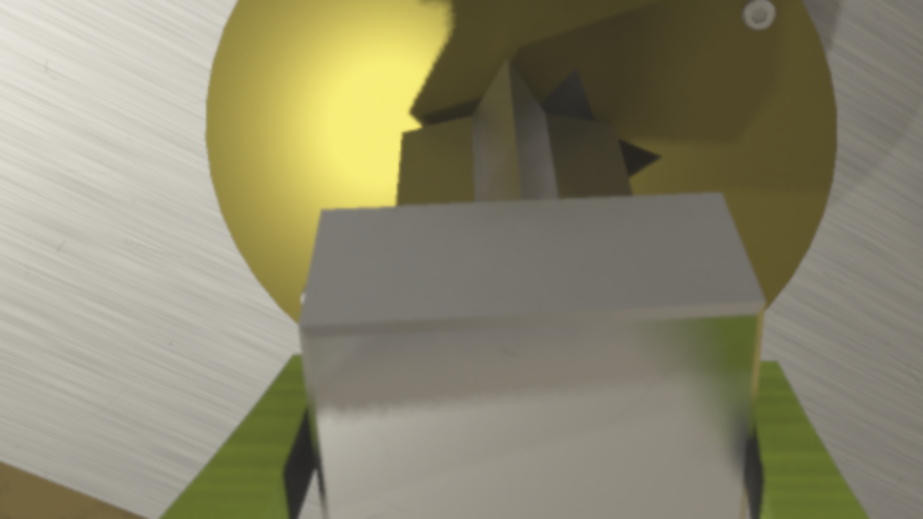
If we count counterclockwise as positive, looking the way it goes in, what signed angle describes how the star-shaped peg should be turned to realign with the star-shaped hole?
-11.8°
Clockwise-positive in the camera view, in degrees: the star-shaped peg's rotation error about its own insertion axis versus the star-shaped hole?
-11.8°
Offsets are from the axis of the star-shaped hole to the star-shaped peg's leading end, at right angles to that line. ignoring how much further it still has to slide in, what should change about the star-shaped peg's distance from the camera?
make it farther
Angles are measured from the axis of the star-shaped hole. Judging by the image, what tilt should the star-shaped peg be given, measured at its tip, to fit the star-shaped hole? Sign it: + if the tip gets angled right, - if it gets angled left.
4.4°
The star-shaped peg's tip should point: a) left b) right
b
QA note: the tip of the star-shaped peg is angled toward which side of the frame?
Left
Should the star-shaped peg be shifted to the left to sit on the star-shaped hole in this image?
No
